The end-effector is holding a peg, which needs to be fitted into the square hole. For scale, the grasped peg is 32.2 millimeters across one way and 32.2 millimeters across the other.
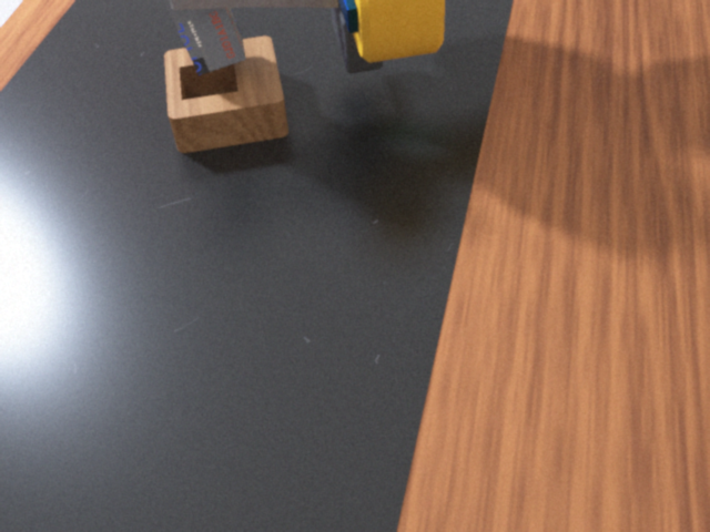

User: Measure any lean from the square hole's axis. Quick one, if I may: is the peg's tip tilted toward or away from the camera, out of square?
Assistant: Toward
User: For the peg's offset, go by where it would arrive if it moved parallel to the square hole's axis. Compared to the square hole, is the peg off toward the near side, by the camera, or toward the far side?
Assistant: Toward the far side, 9 mm.
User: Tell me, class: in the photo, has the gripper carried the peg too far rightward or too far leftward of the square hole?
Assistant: It has carried it too far rightward.
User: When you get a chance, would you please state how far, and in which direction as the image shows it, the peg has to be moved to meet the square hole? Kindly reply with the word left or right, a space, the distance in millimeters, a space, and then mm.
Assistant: left 11 mm
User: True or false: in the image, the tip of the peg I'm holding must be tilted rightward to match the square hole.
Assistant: False
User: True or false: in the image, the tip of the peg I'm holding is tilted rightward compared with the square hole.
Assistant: True
